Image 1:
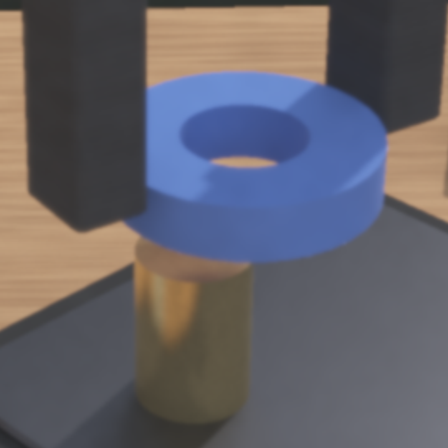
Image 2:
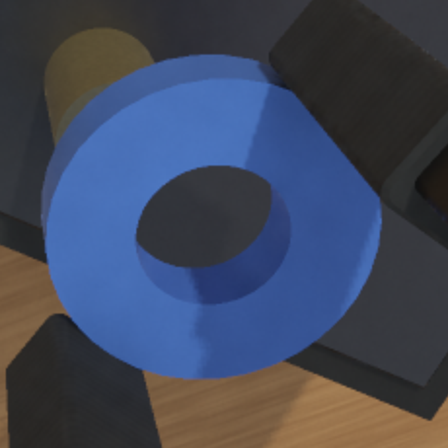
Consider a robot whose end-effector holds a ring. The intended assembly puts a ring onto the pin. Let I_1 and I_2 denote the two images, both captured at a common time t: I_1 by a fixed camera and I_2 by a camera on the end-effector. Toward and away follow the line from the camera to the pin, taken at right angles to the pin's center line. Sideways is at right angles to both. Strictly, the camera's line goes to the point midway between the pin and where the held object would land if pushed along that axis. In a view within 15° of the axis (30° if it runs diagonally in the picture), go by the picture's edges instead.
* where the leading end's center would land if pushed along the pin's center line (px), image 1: (240, 269)
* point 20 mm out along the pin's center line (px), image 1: (195, 123)
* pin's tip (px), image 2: (120, 143)
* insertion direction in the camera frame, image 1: [0.04, 0.89, 0.46]
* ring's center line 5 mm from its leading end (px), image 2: (207, 223)
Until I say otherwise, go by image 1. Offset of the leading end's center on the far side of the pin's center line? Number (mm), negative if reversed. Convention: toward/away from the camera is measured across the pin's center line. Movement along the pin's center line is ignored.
-5
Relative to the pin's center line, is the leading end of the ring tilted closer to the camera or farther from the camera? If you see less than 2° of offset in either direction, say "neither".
neither
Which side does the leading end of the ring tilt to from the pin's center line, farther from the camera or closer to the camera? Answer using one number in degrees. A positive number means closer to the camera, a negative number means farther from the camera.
-1
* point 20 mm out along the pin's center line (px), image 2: (144, 212)
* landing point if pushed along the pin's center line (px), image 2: (179, 160)
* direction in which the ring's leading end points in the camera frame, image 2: [-0.01, -0.33, 0.94]
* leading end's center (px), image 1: (242, 189)
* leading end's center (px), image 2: (198, 203)
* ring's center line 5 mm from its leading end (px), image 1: (243, 156)
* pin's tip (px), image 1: (194, 250)
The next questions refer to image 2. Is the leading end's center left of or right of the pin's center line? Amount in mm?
right, 6 mm
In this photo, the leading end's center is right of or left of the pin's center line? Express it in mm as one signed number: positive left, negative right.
-6
